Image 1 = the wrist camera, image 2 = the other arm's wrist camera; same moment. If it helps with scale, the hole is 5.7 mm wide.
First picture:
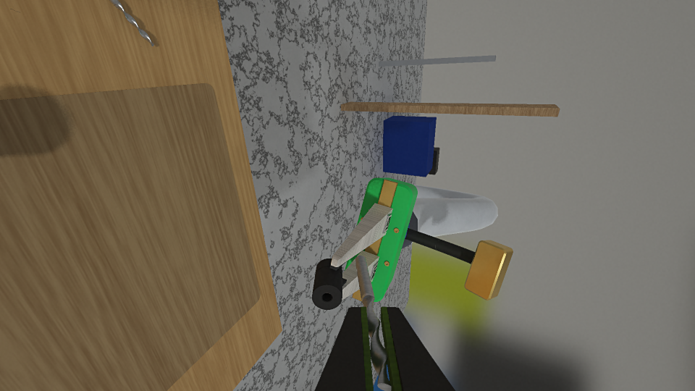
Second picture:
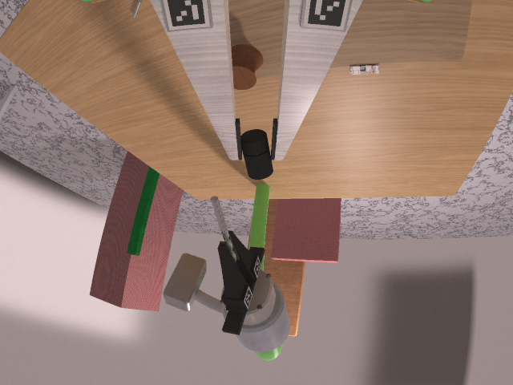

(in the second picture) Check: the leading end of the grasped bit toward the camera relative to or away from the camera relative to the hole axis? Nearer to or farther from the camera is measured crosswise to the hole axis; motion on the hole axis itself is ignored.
toward
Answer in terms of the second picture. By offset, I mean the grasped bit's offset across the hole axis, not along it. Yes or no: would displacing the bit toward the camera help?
No
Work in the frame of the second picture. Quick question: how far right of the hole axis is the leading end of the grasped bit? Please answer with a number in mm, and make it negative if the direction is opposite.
-34.0
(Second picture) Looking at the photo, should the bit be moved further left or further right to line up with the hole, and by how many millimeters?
Further right, 34.0 mm
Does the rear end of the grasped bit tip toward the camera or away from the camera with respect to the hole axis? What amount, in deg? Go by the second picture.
1.9° toward
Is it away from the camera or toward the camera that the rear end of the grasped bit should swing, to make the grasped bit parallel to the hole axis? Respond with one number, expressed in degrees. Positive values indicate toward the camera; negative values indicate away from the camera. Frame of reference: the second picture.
-1.9
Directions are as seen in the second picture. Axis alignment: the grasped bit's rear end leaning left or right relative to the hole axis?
left
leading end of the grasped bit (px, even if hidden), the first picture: (360, 259)
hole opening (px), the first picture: (327, 297)
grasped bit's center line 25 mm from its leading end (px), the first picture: (366, 292)
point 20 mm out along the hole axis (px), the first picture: (325, 325)
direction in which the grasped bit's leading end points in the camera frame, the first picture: [-0.06, -0.32, 0.94]
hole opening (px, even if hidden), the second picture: (260, 172)
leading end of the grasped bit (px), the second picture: (213, 197)
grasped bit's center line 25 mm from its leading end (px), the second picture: (222, 225)
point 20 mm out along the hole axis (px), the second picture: (265, 195)
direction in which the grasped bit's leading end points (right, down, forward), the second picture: [-0.16, -0.80, -0.58]
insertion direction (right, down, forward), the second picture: [-0.18, -0.77, -0.61]
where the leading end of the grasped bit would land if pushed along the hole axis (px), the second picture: (210, 187)
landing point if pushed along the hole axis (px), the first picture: (359, 250)
